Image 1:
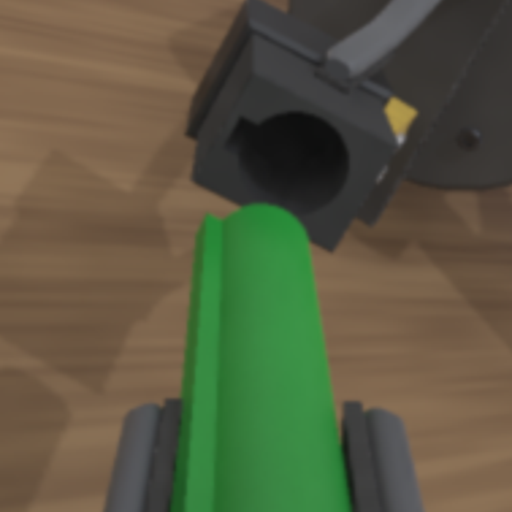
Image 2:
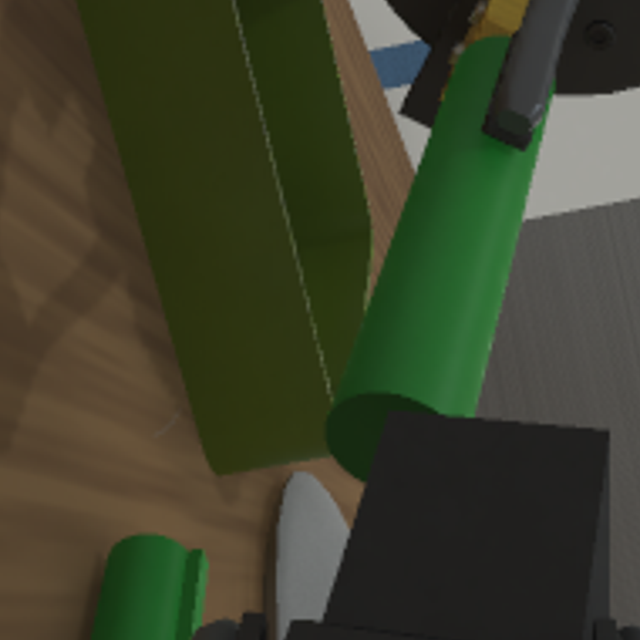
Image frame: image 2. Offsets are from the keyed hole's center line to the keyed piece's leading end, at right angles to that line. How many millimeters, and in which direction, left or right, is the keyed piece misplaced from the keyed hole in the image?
10.2 mm, left
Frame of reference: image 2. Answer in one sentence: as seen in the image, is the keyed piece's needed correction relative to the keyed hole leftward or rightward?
Its needed correction is rightward.
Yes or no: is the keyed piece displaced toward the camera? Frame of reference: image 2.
No
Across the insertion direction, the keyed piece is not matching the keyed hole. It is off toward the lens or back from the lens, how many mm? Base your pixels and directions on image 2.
Back from the lens, 1.8 mm.
